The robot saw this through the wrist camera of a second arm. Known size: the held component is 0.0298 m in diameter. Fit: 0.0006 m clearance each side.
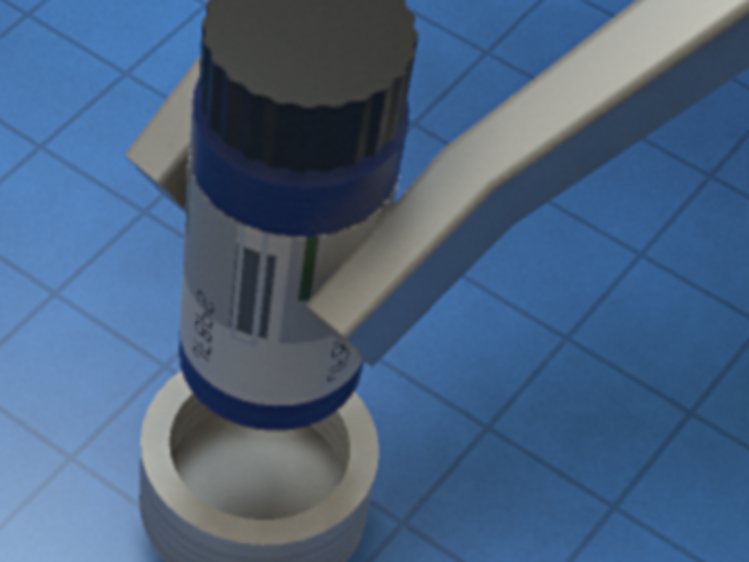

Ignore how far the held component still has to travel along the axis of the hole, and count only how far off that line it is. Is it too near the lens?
No
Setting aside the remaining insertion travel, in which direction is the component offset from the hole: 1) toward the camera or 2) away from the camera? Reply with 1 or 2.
2
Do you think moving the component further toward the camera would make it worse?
No
